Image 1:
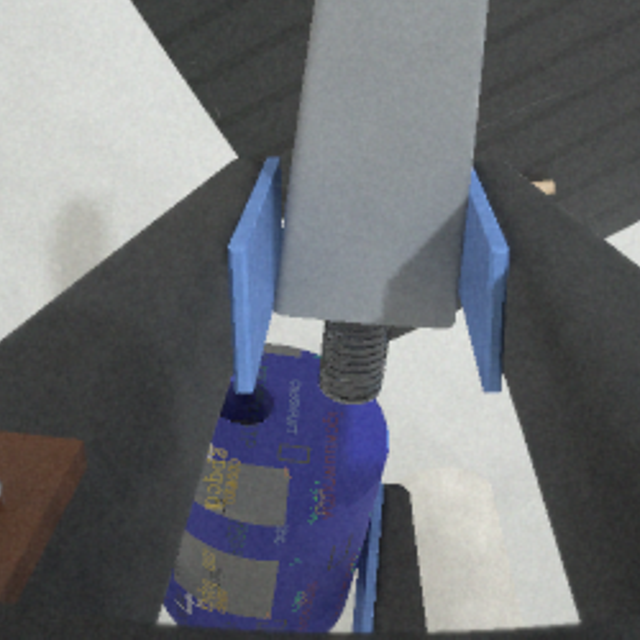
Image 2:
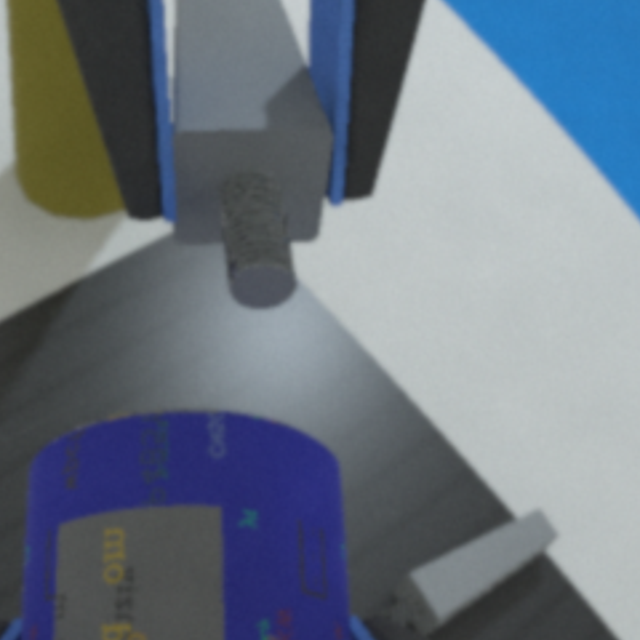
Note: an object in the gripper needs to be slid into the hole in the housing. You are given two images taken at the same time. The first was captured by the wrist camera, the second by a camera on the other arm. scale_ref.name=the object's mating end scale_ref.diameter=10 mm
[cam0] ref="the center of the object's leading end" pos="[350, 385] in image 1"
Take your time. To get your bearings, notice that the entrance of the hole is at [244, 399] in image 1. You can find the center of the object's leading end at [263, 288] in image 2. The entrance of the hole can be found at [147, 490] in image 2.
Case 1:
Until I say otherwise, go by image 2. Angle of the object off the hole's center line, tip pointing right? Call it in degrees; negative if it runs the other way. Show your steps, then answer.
Tip at [263, 288]
50 mm back along its center line: [234, 83]
If it were straight, that would be at [247, 53]
The difference has a component of 13.2 px left
At about 5.74 px/mm, that's 13.2 / 5.74 = 2.3 mm
Its tail end leans asin(2.3 / 50) = 3° that way, so its tip points right
=> 3

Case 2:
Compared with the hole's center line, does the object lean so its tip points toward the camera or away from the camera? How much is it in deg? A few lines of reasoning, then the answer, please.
Tip at [263, 288]
50 mm back along its center line: [234, 83]
If it were straight, that would be at [247, 53]
The difference has a component of 27.8 px away from the camera
At about 4.12 px/mm, that's 27.8 / 4.12 = 6.7 mm
Its tail end leans asin(6.7 / 50) = 8° that way, so its tip points toward the camera
=> 8° toward

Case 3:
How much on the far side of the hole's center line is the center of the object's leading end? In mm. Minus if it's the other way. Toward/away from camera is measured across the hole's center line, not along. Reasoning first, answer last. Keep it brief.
Image 2: tip at [263, 288], hole at [147, 490]
Image 1: tip at [350, 385], hole at [244, 399]
Let g be the gap along the axis, d the offset away from image 2's camera, and s the offset to the right in image 2
s ≈ 16.9 mm
In image 2 it looks 28.6 mm out along the axis: 0.93 g - 0.38 d + 0.03 s = 28.6
In image 1 it looks 3.7 mm out along the axis: 0.65 g + 0.76 d - 0.05 s = 3.7
Solving: g = 24.2 mm, d = -14.7 mm
=> -14.7

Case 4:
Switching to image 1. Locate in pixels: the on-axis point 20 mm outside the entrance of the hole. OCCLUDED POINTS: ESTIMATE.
[251, 324]

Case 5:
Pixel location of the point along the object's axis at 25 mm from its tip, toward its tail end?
[366, 250]

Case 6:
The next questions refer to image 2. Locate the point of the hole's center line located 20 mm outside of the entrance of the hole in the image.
[149, 369]

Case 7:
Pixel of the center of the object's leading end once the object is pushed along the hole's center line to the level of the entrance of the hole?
[271, 445]

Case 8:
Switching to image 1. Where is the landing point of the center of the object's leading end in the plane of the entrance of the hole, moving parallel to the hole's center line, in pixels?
[331, 476]

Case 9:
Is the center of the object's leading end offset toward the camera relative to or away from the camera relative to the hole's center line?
Toward

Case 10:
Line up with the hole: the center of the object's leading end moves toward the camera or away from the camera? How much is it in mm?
14.6 mm away
